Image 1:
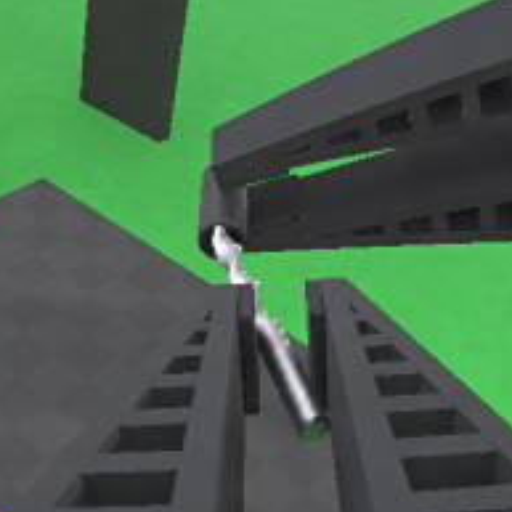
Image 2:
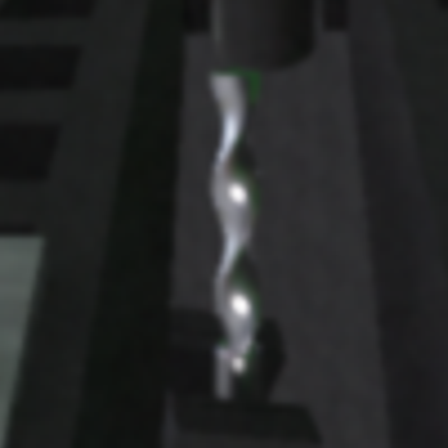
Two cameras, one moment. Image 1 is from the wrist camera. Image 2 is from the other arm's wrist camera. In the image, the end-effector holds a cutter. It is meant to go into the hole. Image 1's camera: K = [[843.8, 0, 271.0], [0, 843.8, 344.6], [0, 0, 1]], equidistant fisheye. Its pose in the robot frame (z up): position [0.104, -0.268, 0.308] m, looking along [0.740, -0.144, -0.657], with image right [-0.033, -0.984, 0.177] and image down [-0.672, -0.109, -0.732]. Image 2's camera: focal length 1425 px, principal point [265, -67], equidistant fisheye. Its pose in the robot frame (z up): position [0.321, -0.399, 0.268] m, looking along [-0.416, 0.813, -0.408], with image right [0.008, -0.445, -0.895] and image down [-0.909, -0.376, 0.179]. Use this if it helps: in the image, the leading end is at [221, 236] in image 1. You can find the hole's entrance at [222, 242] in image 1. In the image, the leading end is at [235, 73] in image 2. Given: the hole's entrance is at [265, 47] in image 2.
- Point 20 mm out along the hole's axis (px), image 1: [221, 305]
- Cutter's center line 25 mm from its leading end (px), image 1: [254, 305]
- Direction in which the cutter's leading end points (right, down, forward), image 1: [-0.28, -0.60, 0.75]
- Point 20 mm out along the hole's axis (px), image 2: [268, 199]
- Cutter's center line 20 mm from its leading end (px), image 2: [236, 246]
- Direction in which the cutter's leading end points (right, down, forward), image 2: [0.00, -0.99, -0.17]
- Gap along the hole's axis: 2.6 mm
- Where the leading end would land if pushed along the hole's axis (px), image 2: [234, 52]
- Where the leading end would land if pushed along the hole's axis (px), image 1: [221, 228]
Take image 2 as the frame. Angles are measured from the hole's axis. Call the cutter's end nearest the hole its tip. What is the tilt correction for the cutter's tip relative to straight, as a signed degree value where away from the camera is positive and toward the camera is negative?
-16°
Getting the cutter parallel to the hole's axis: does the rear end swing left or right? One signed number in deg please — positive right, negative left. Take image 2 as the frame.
1
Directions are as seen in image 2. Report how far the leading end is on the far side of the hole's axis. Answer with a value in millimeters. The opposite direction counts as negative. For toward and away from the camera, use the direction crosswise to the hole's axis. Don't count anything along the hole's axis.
-0.8
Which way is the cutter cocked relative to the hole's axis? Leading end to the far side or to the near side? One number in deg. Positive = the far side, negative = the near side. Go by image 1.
6
